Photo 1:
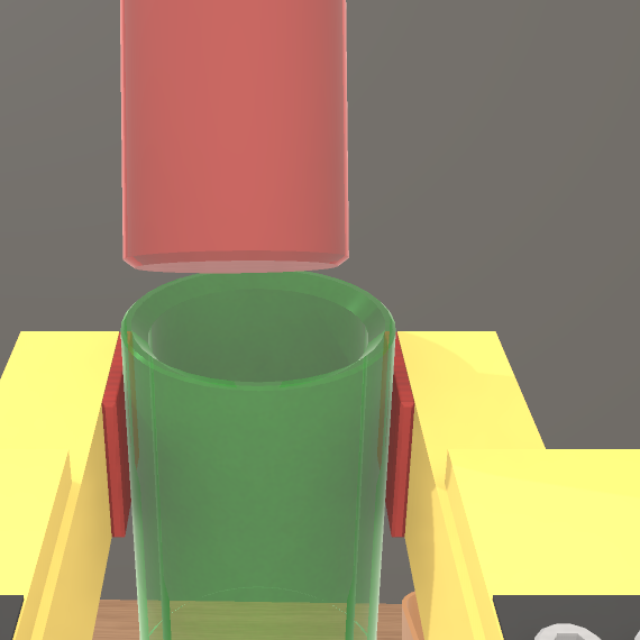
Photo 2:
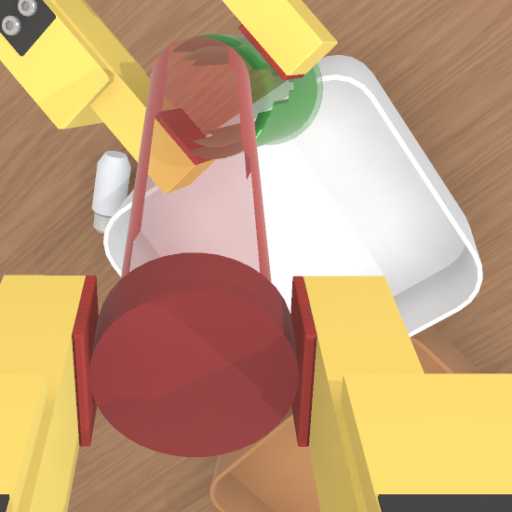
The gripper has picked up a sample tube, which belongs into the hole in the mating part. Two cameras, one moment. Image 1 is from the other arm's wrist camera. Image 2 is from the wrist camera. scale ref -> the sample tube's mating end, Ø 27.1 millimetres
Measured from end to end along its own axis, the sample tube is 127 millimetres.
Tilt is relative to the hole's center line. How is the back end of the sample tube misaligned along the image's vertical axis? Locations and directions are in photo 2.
Tilted down
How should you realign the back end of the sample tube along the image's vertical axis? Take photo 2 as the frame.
Tilt it up
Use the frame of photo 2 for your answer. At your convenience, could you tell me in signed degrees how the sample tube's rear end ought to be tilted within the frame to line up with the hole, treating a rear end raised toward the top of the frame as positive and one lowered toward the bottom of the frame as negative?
+21°
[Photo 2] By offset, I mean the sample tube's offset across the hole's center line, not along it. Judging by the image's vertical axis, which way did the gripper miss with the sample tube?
Up
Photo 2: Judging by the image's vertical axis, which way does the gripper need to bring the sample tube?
Down
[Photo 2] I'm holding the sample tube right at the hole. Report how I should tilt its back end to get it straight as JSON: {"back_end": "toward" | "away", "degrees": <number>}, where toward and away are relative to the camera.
{"back_end": "away", "degrees": 17}
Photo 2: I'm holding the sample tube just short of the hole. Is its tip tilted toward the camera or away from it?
Away from the camera.
